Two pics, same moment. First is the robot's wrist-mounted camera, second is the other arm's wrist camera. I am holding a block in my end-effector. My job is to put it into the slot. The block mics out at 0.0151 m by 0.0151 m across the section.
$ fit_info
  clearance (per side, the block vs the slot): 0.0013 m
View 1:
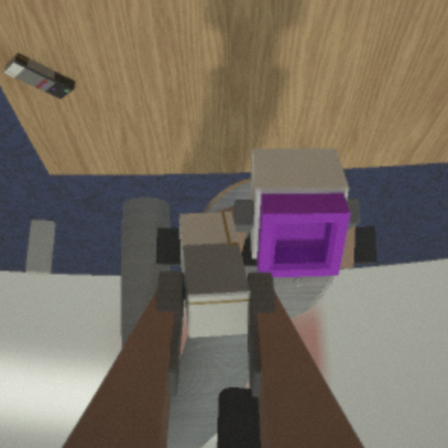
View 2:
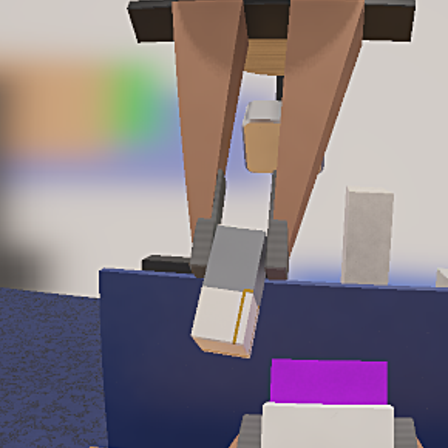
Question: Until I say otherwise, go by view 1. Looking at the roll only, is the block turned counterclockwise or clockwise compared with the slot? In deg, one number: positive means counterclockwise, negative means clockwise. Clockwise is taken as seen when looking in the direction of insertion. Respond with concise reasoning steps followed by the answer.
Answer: Across its tip, its midline runs from (181,233) to (228,231)
Matched to the slot, that would run from (181,234) to (228,231)
So it's rolled about 1° clockwise
=> -1
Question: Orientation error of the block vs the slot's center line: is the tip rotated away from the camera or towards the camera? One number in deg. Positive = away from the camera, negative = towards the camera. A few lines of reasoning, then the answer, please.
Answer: If it were straight, the block would be seen about 40° from end-on
It's seen about 36° from end-on
Its tail end leans 40 - 36 = 4° towards the camera, so its tip points away from the camera
=> 4
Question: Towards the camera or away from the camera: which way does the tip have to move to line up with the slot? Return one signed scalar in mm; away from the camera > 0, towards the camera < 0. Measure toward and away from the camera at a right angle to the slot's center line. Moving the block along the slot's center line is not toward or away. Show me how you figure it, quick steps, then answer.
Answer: View 1: tip at (205,232), slot at (302,246)
View 2: tip at (221,348), slot at (329,369)
Let g be the gap along the axis, d the offset away from view 1's camera, and s the offset to the right in view 1
s ≈ -30.0 mm
In view 1 it looks -9.1 mm out along the axis: 0.68 g + 0.73 d + 0.09 s = -9.1
In view 2 it looks 4.9 mm out along the axis: 0.99 g + 0.15 d - 0.02 s = 4.9
Solving: g = 6.6 mm, d = -14.9 mm
=> 14.9
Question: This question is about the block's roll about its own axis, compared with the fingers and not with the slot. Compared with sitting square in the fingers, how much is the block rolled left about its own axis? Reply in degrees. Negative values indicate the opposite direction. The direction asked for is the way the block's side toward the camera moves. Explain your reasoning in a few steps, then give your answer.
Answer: Across its tip, its midline runs from (181,233) to (228,231)
Square in the fingers, that would run from (181,233) to (228,231)
So it's rolled about 0°
=> 0
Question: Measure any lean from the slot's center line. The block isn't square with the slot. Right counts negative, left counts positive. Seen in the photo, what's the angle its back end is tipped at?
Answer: -7°
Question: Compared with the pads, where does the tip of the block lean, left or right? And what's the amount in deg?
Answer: 7 deg left
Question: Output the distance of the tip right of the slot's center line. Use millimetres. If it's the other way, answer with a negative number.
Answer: -30.0
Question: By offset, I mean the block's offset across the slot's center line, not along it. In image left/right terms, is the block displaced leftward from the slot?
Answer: Yes
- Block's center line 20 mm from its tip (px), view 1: (212,275)
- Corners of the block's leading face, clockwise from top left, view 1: (181,214), (229,212), (228,250), (182,252)
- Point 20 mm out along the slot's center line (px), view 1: (310,290)
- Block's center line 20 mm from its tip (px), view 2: (234,285)
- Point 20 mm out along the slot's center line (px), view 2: (330,296)
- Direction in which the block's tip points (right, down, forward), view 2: [-0.14, 0.87, -0.47]
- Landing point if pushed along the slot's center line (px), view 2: (219,371)
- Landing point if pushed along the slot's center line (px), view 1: (205,218)
